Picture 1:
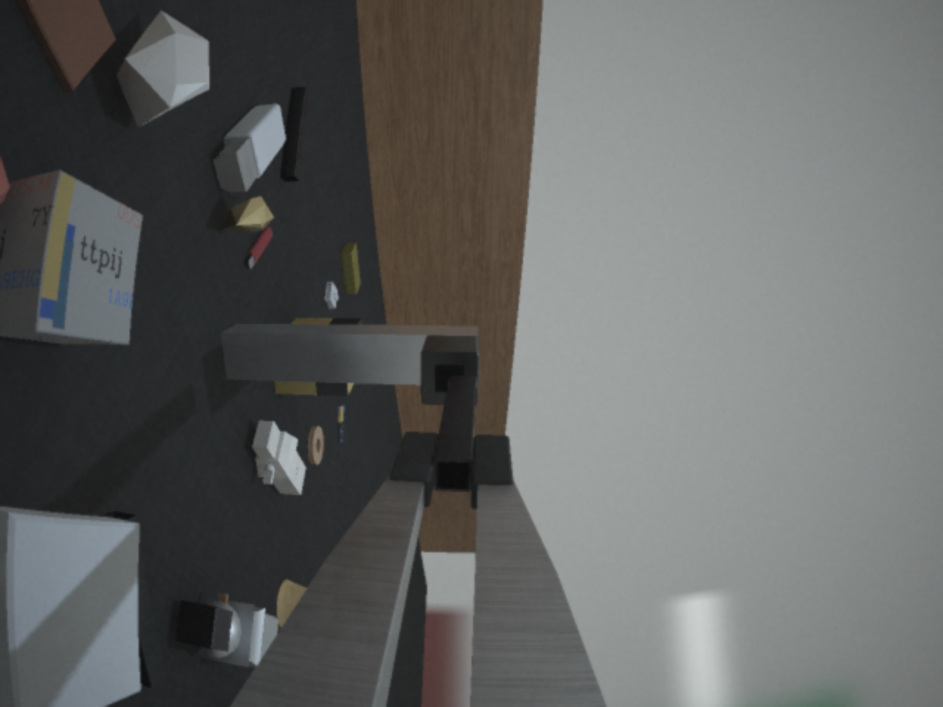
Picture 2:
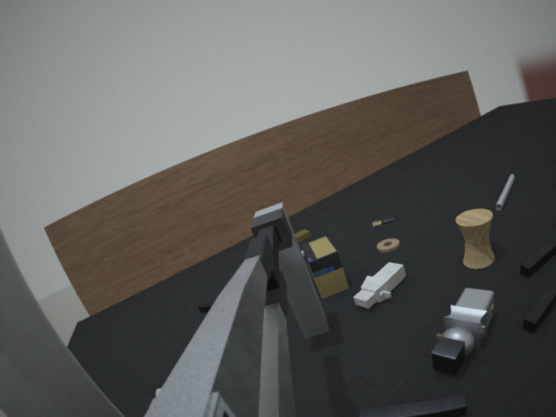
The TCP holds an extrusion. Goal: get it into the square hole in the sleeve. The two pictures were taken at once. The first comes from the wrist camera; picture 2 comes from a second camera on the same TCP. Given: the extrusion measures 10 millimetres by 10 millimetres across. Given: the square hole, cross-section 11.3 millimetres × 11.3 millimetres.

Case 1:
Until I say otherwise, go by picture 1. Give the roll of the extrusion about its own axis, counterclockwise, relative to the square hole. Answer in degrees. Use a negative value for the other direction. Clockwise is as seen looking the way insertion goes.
-1

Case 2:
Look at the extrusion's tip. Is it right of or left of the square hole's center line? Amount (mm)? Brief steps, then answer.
Tip at [462, 388], square hole at [449, 378]
Gap along the axis ≈ 9.8 mm
Pushed straight in, it lands at [463, 379]
Its miss has a component of 13.5 px right
Scale that way ≈ 2.59 px/mm
Offset = 13.5 / 2.59 = 5.2 mm
Answer: 5.2 mm right

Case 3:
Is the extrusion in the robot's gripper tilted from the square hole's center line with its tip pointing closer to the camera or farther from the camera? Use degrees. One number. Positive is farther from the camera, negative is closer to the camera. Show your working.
If it were straight, the extrusion would be seen about 20° from end-on
It's seen about 22° from end-on
Its back end leans 22 - 20 = 2° farther from the camera, so its tip points closer to the camera
Answer: -2

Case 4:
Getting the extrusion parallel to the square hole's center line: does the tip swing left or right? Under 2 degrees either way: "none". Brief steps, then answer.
Tip at [462, 388]
50 mm back along its center line: [455, 455]
If it were straight, that would be at [459, 450]
The difference has a component of 4.1 px left
At about 3.59 px/mm, that's 4.1 / 3.59 = 1.1 mm
Its back end leans asin(1.1 / 50) = 1° that way, so its tip points right
Answer: none
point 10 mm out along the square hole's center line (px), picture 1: [448, 387]
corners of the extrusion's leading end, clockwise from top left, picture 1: [449, 375], [476, 376], [475, 401], [448, 400]
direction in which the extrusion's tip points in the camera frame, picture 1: [0.03, -0.31, 0.95]
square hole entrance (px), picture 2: [271, 237]
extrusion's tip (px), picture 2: [268, 235]
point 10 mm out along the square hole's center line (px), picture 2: [271, 242]
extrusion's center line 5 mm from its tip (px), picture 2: [268, 237]
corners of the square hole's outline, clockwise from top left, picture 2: [260, 232], [276, 226], [282, 242], [266, 247]
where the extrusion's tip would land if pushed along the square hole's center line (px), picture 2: [269, 230]
